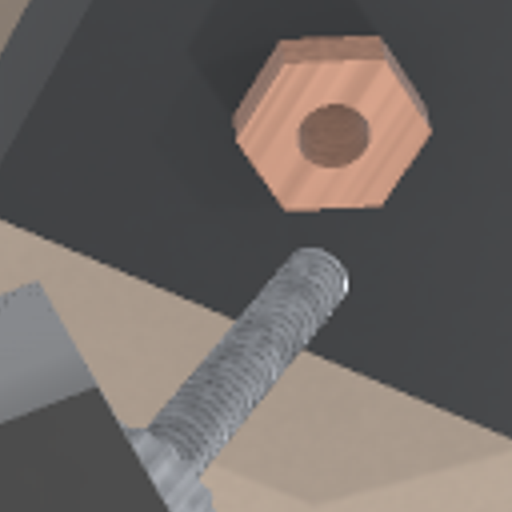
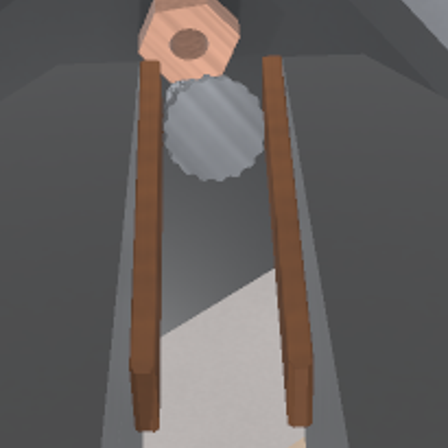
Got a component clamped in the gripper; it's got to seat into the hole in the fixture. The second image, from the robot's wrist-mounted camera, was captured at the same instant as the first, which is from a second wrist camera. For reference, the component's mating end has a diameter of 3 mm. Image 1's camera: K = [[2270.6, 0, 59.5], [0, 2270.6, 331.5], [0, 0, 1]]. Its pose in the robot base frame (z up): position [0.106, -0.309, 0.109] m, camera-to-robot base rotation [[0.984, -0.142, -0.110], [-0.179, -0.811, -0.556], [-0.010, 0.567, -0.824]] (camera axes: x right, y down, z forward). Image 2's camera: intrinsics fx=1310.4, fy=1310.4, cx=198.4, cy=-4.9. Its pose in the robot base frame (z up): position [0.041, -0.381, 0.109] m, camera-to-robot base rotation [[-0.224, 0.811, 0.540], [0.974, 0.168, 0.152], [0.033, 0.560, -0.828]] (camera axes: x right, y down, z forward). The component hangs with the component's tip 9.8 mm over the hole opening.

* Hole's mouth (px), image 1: [333, 136]
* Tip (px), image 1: [319, 274]
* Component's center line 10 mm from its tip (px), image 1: [210, 407]
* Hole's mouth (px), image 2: [188, 44]
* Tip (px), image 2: [183, 97]
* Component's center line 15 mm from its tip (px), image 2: [209, 123]
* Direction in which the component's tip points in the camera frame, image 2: [-0.14, -0.05, 0.99]
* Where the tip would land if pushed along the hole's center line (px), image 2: [180, 27]
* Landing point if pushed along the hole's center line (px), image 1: [302, 161]
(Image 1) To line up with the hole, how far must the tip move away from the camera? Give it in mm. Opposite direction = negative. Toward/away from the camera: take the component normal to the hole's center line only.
-1.1
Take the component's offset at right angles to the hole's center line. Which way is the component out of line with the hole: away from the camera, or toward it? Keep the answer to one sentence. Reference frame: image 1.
It is out of line away from the camera.
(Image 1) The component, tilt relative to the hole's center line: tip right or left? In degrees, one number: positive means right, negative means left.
+32
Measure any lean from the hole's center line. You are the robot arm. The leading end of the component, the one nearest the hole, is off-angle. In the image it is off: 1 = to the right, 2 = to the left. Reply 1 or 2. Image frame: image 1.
1
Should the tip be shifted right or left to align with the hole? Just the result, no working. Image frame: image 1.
Right
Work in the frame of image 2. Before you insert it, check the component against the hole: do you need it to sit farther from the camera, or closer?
Farther
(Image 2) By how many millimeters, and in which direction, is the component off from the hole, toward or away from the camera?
1.9 mm toward the camera
